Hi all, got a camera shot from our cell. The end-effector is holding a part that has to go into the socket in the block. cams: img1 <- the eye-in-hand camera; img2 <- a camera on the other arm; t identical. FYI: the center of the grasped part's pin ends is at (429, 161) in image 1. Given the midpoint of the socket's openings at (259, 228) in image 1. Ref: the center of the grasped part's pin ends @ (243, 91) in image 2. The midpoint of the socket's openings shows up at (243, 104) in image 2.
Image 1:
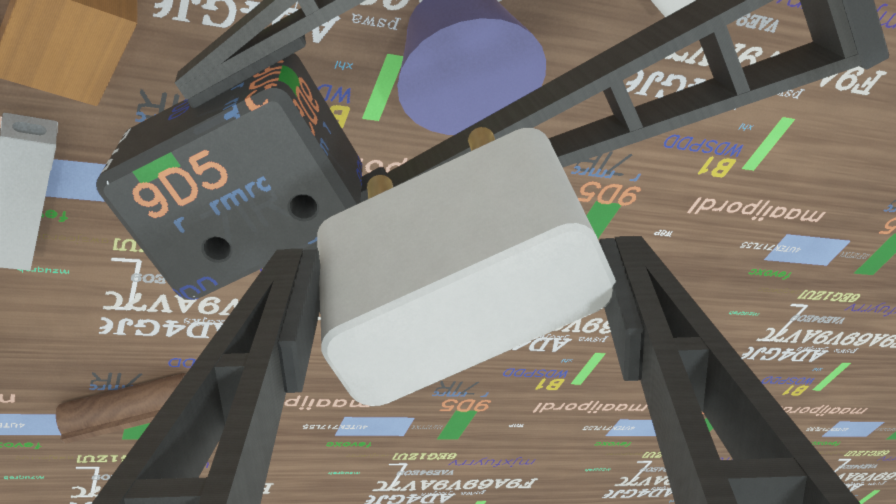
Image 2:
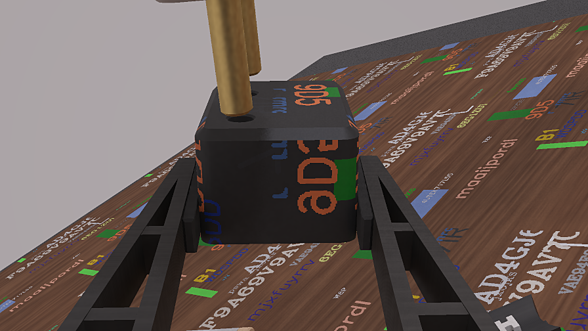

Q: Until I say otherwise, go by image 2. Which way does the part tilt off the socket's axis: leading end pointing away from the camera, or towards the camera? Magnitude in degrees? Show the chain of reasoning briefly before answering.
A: If it were straight, the part would be seen about 76° from end-on
It's seen about 73° from end-on
Its tail end leans 76 - 73 = 3° towards the camera, so its leading end points away from the camera
So: away, 3°

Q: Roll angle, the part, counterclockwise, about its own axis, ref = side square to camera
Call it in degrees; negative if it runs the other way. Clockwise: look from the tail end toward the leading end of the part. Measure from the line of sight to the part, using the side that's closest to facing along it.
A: -7

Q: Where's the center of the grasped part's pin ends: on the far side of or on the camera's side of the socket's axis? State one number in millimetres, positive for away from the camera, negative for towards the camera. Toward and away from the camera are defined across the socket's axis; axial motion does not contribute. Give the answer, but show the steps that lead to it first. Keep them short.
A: Image 2: leading end at (243, 91), socket at (243, 104)
Image 1: leading end at (429, 161), socket at (259, 228)
Let g be the gap along the axis, d the offset away from image 2's camera, and s the offset to the right in image 2
s ≈ 0.1 mm
In image 2 it looks 2.0 mm out along the axis: 0.96 g + 0.27 d = 2.0
In image 1 it looks 24.9 mm across the axis (right is positive): -0.68 d - 0.74 s = 24.9
Solving: g = 12.4 mm, d = -36.7 mm
So: -36.7

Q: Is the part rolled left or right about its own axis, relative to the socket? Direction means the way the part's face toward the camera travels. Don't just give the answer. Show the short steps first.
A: Across its leading end, its midline runs from (229, 92) to (257, 90)
Matched to the socket, that would run from (229, 92) to (257, 89)
So it's rolled about 2° left
So: left

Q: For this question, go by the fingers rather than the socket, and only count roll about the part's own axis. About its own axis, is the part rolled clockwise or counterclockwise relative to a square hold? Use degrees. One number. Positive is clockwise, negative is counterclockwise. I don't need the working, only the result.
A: -22

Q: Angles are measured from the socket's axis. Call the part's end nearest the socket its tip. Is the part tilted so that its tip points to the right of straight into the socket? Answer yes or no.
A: yes

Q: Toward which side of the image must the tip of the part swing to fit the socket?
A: Left
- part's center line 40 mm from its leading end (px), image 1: (463, 295)
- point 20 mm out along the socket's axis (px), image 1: (246, 284)
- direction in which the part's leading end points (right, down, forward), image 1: [-0.13, -0.53, 0.84]
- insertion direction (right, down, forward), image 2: [0.01, 0.93, 0.36]
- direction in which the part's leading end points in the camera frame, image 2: [0.09, 0.91, 0.40]
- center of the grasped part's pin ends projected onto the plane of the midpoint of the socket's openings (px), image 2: (246, 168)
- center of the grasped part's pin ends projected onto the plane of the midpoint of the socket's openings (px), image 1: (427, 133)

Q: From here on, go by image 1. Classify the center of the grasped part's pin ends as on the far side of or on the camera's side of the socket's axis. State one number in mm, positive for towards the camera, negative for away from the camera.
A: +23.0
